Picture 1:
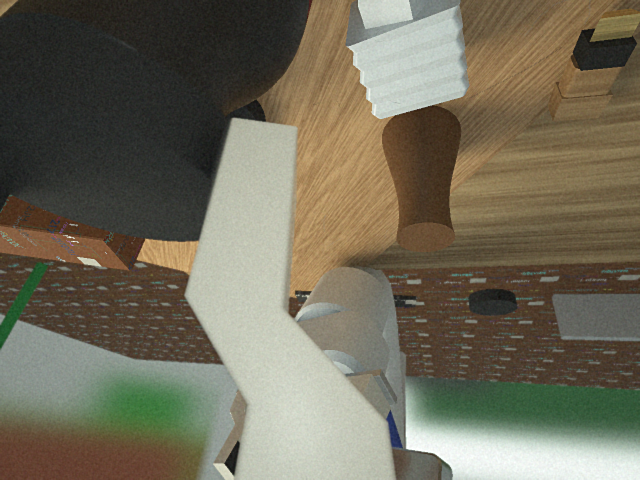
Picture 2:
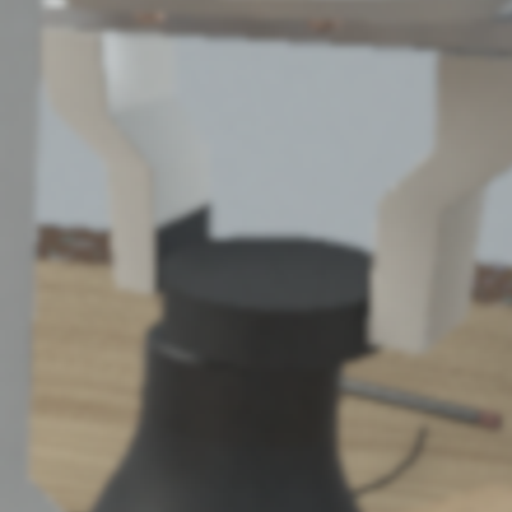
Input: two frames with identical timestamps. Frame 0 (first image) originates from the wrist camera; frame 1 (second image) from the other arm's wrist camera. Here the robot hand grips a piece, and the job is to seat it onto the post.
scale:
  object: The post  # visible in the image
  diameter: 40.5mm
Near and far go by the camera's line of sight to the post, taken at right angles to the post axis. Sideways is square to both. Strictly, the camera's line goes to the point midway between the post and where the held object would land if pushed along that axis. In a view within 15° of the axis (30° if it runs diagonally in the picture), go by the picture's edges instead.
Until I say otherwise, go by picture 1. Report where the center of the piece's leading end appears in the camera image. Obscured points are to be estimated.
[126, 135]

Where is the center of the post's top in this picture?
[106, 124]

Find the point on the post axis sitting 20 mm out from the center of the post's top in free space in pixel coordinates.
[55, 205]

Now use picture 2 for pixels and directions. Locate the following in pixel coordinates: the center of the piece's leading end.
[273, 325]

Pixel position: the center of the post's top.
[243, 336]

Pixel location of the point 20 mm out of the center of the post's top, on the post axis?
[250, 240]

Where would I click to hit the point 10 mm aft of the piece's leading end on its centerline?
[274, 278]

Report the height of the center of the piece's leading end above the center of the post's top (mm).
3

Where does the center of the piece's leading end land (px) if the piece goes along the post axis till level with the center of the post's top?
[272, 341]

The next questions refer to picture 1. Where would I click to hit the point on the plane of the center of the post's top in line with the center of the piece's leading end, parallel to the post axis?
[133, 123]

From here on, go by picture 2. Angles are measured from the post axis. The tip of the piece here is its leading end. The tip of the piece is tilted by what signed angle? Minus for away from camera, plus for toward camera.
-7.5°

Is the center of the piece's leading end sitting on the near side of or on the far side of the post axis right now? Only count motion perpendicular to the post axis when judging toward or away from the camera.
Near side

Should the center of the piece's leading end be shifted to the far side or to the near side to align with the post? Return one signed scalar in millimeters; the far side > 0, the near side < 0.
1
